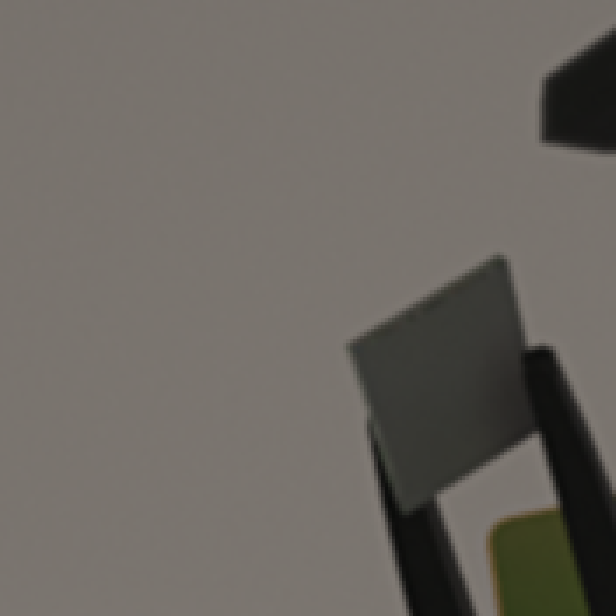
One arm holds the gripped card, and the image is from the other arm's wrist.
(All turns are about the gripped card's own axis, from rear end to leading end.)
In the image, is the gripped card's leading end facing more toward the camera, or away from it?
toward

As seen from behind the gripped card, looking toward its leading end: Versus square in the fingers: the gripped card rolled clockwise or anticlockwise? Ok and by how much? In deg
29° clockwise

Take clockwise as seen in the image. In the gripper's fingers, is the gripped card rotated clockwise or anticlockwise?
anticlockwise
